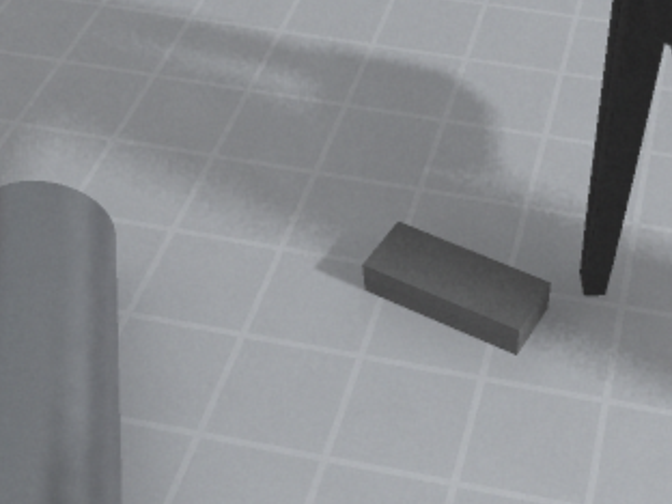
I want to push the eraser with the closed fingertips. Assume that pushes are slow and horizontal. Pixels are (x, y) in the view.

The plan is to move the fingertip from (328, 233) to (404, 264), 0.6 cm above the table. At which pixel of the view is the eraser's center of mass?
(456, 286)

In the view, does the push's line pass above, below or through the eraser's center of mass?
Through it

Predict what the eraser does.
It slides along with almost no turn.
